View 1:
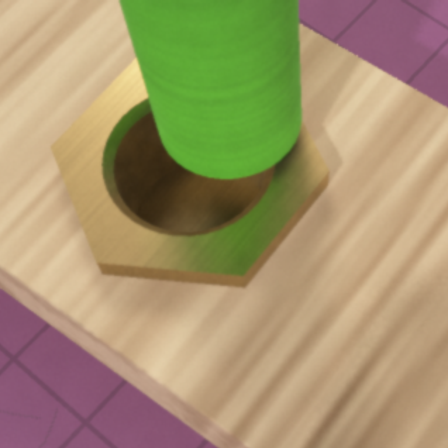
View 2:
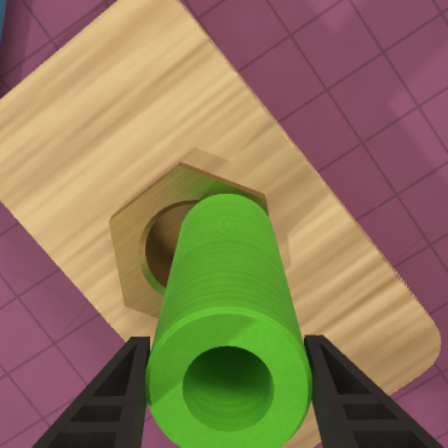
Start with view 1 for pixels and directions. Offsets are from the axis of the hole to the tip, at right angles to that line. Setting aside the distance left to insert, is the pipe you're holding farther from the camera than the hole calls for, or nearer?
Farther
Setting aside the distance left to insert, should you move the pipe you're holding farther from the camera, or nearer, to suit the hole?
Nearer
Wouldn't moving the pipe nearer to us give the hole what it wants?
Yes
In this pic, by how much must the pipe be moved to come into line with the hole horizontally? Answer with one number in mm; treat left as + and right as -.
+8.9 mm
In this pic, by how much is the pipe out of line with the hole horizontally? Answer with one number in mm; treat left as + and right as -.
-8.9 mm
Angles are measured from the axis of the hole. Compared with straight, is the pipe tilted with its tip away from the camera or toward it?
It's tilted with its tip toward the camera.
